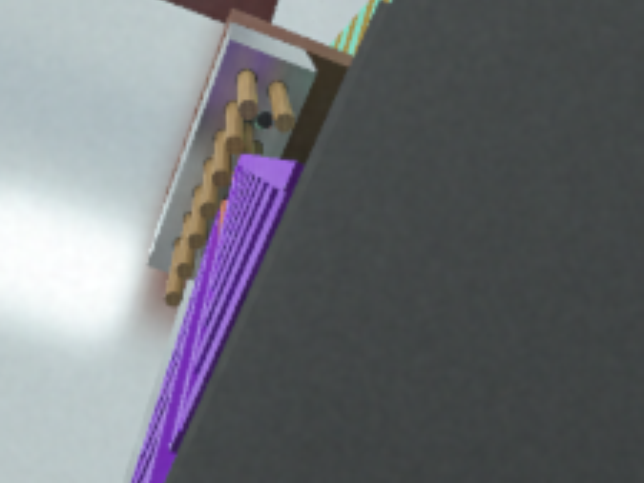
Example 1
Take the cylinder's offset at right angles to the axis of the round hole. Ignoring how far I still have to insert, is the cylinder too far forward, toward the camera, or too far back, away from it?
It's too far back.
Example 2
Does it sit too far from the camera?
Yes.
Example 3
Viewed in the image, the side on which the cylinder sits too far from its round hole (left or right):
Left
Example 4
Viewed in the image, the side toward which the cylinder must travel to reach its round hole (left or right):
Right
